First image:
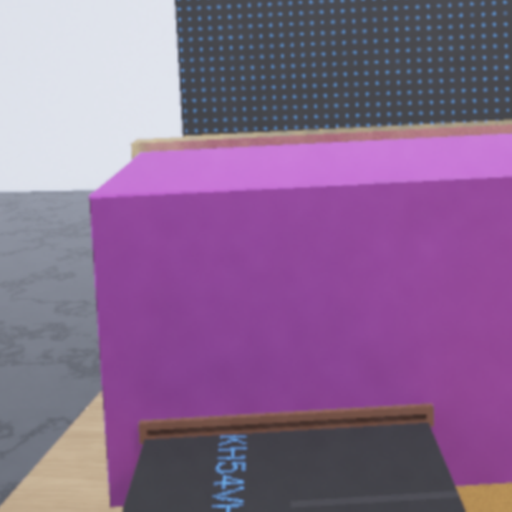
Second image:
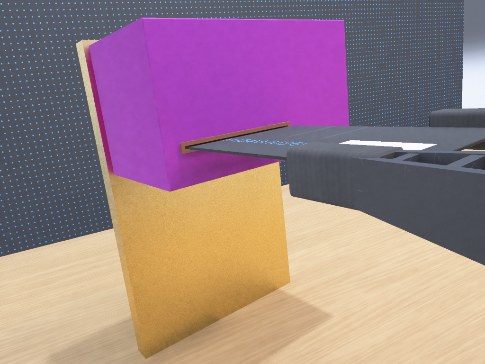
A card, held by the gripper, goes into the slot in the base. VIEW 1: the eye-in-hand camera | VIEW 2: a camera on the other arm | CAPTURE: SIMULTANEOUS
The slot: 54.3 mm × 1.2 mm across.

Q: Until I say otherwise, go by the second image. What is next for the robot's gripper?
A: It's lined up and straight, so slide it straight in.
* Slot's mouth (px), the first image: x=287, y=425
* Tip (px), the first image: x=287, y=432
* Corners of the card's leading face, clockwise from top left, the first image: x=151, y=438, x=421, y=422, x=421, y=426, x=152, y=442
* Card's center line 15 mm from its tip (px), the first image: x=289, y=475
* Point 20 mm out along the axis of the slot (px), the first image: x=289, y=481
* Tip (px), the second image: x=245, y=136
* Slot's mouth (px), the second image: x=241, y=136
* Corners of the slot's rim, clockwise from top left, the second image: x=187, y=145, x=286, y=125, x=286, y=128, x=187, y=148
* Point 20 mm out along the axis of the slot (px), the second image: x=273, y=137
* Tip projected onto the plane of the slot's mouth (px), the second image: x=241, y=136
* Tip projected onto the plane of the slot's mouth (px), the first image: x=286, y=425
